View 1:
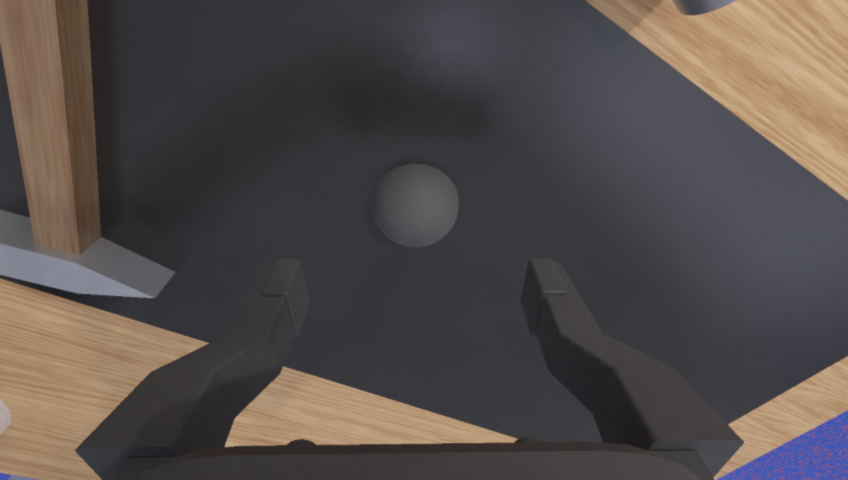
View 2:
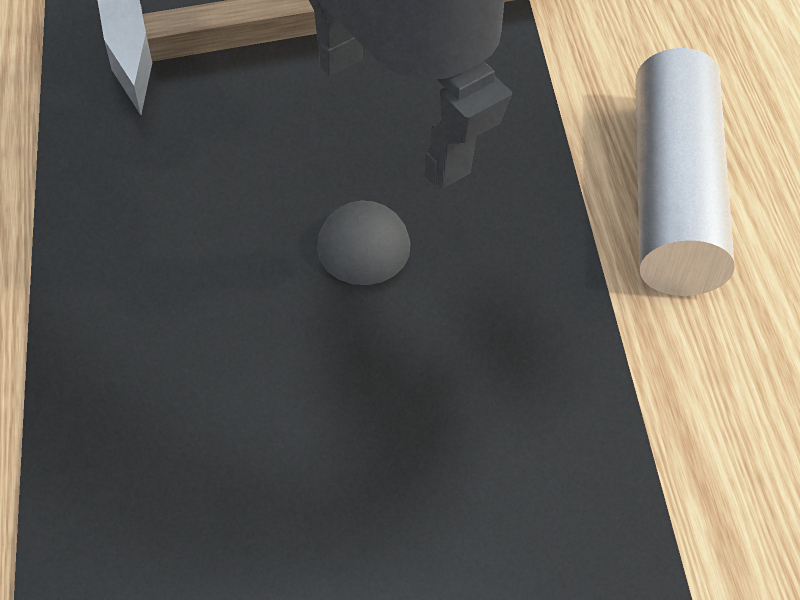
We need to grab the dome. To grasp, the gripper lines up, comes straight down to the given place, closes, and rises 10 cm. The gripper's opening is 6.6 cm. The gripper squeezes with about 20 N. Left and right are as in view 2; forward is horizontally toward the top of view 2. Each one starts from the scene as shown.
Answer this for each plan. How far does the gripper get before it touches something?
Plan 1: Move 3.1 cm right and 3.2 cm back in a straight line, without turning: All the way
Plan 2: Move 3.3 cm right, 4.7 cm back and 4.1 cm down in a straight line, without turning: All the way
